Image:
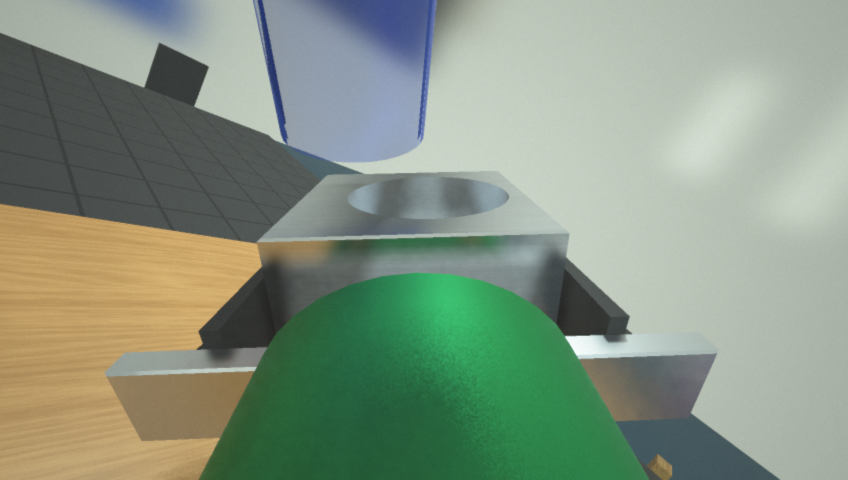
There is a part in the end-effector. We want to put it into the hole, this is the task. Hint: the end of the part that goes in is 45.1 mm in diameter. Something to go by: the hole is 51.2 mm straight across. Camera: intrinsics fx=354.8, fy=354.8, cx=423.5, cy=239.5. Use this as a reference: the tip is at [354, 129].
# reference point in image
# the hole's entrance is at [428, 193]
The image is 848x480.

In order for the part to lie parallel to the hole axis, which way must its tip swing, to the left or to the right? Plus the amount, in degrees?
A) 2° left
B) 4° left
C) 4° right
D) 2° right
C
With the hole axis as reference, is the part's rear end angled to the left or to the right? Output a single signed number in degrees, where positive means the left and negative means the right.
-4
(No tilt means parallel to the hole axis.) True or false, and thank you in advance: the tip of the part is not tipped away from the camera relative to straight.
False
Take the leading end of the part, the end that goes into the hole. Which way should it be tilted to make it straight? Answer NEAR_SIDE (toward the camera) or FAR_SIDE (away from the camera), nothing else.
NEAR_SIDE
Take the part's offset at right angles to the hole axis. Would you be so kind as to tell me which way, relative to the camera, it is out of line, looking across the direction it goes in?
Away from the camera
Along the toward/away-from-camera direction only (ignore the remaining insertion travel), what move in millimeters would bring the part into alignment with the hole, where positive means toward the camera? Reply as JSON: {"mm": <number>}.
{"mm": 10}
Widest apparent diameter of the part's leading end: 142 px
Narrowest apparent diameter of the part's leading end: 58 px
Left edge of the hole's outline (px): [348, 196]
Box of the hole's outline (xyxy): [347, 176, 508, 218]
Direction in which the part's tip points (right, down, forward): [-0.08, 0.77, 0.64]
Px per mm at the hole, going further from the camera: 0.8
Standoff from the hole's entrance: 20 mm
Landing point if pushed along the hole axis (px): [359, 189]
